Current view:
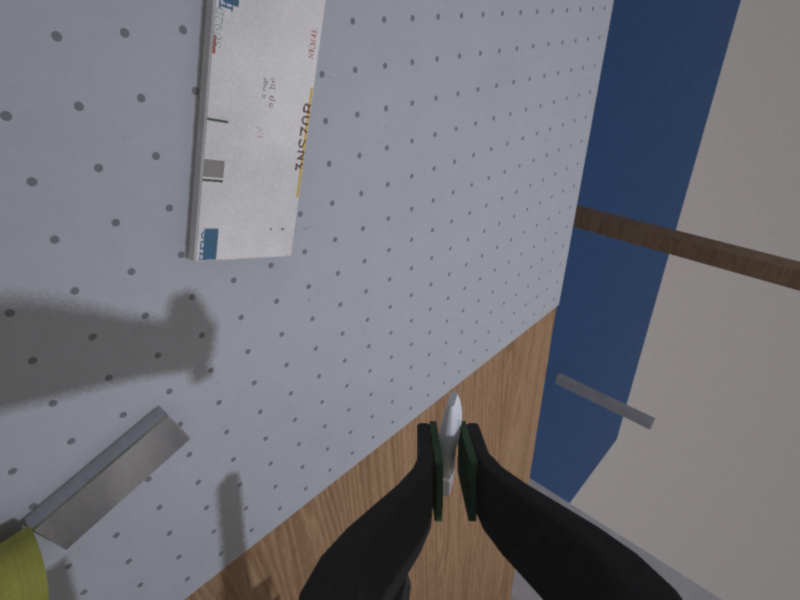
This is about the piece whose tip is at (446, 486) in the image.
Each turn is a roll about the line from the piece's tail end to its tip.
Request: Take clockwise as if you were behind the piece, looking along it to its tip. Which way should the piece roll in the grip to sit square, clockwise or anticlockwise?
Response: anticlockwise

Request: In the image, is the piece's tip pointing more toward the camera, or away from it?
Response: away

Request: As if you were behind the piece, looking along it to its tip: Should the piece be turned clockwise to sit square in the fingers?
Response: no
